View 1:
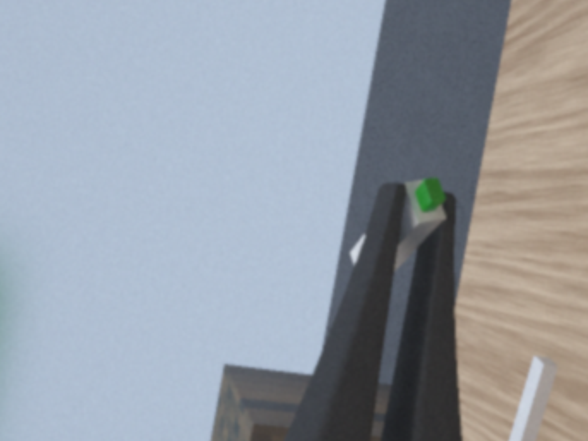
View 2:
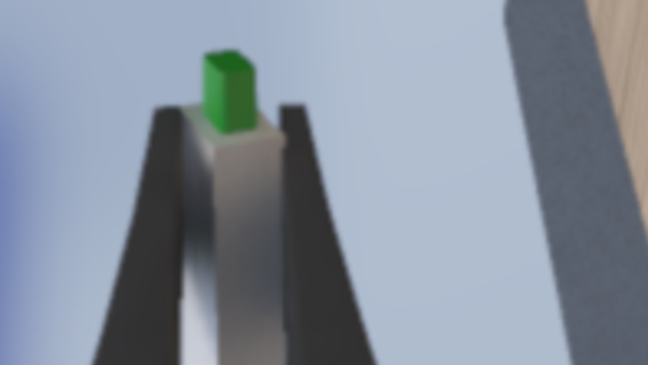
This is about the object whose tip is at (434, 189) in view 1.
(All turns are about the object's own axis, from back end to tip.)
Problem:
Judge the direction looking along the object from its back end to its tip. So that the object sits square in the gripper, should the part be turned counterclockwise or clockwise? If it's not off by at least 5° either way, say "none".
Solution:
Counterclockwise
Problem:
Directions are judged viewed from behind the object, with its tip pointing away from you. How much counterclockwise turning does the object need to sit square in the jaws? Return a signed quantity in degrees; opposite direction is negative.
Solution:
+20.6
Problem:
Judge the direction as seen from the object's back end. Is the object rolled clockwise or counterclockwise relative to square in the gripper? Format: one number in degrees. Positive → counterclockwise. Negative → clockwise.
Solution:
-20.6
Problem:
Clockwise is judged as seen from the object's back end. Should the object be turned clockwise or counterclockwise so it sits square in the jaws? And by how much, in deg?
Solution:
20.6° counterclockwise
